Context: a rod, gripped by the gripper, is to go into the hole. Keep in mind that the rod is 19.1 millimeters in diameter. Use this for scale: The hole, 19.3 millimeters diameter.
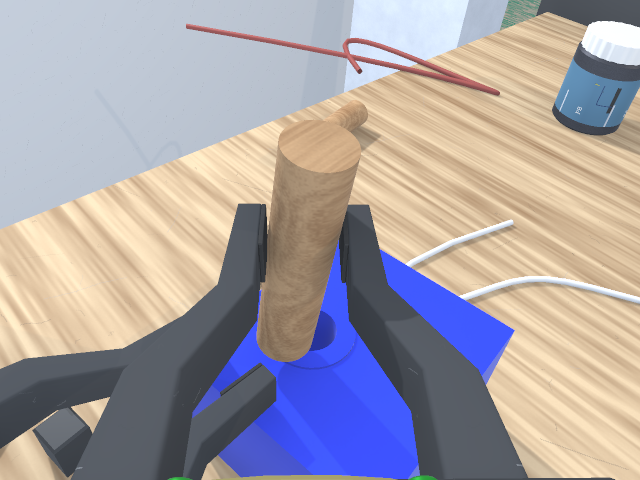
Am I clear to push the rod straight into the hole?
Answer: Not yet. Swing the rod's top 4° left and 4° farther from the camera, pivoting on its tip. Move the rod 9 mm right and 10 mm farther from the camera. Then slide it straight in.
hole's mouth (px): (310,328)
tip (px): (284,336)
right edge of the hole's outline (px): (336,330)
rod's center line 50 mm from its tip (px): (302,239)
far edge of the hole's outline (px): (311,308)
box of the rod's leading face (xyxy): [256, 313, 312, 361]
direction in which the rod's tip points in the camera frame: [-0.15, 0.66, 0.73]
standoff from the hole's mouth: 8 mm
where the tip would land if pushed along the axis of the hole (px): (283,350)
